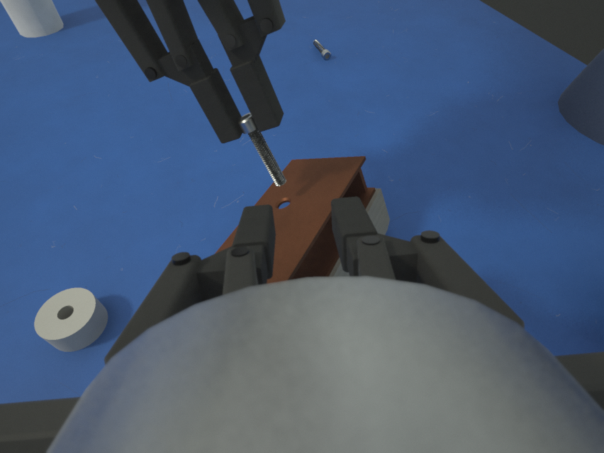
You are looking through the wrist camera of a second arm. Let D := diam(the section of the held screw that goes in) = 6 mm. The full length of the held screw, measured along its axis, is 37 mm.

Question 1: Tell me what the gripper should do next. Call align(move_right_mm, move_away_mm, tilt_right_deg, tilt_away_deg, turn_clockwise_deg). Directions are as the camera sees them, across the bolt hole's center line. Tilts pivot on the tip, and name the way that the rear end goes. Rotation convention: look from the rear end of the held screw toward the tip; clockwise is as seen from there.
align(-3.7, 1.4, 2, -2, 0)

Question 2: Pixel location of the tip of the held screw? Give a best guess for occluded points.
(281, 183)

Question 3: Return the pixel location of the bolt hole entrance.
(283, 203)

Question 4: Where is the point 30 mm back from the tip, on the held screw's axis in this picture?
(252, 130)

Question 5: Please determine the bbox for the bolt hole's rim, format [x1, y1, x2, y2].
[276, 198, 289, 207]

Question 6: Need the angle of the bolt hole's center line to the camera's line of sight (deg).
59°

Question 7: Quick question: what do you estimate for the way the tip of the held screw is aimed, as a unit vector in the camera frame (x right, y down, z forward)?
[0.40, 0.73, 0.55]

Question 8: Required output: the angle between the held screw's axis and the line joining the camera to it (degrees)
64°

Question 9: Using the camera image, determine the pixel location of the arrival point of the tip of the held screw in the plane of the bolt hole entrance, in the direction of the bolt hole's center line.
(290, 201)

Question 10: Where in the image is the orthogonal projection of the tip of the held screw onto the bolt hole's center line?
(274, 185)

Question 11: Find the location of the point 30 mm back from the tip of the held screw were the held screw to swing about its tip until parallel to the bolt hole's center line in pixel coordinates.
(255, 129)
